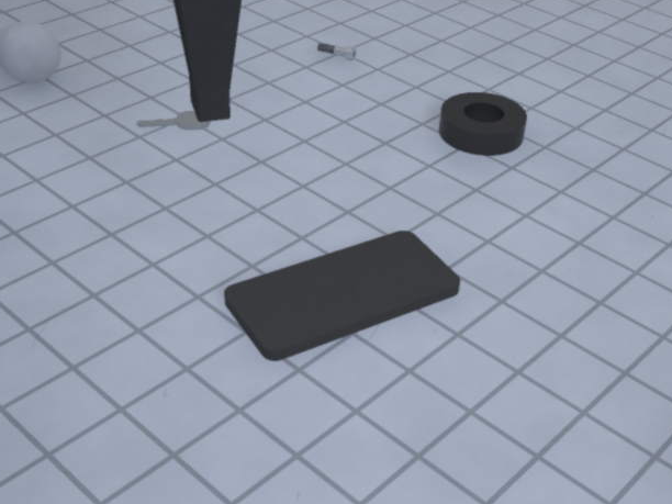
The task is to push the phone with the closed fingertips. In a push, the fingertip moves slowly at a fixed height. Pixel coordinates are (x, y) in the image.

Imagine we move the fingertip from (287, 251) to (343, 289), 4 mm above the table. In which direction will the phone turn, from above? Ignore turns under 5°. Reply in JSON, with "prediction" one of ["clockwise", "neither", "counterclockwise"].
{"prediction": "neither"}
